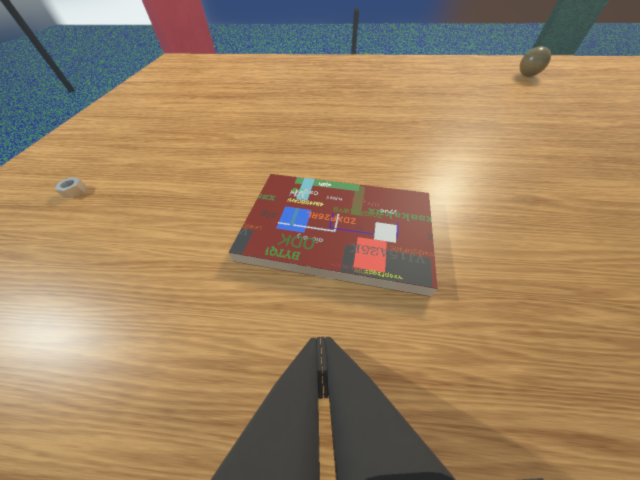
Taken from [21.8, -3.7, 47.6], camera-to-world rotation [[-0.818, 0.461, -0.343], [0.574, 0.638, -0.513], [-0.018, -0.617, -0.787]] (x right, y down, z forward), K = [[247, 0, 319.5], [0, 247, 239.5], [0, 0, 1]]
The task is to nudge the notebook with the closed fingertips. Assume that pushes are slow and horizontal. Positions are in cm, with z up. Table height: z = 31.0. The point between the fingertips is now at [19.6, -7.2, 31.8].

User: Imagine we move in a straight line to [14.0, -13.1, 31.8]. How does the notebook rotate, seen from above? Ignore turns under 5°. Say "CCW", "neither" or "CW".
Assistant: neither

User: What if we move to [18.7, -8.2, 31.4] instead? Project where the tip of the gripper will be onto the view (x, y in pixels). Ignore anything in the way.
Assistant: [322, 327]

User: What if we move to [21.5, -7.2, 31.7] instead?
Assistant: [294, 367]

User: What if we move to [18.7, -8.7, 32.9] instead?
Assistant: [318, 312]
